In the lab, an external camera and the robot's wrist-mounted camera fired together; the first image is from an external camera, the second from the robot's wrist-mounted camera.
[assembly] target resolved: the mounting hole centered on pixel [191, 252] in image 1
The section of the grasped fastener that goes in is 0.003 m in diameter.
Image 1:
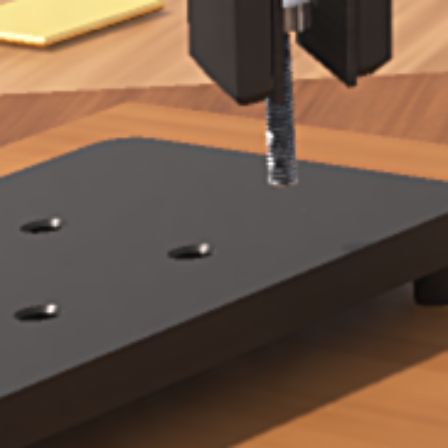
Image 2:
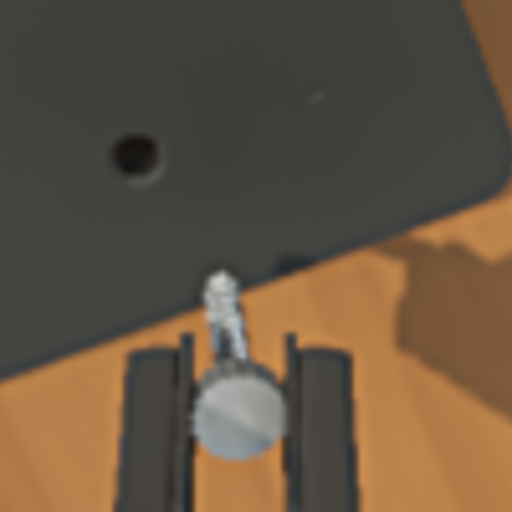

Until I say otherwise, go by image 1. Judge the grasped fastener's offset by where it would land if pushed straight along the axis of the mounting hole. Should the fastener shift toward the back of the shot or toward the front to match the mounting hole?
Toward the back

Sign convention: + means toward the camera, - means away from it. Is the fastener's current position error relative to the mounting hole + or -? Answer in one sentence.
The error is +.

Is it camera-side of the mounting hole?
Yes.

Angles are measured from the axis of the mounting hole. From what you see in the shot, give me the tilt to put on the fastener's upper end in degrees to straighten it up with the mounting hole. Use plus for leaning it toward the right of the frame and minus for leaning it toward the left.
-3°

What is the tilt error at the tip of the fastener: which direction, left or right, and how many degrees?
Left, 3°

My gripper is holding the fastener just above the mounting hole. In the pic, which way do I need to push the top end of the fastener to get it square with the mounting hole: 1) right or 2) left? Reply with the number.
2

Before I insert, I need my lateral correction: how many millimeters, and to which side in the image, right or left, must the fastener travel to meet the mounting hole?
9.9 mm, left
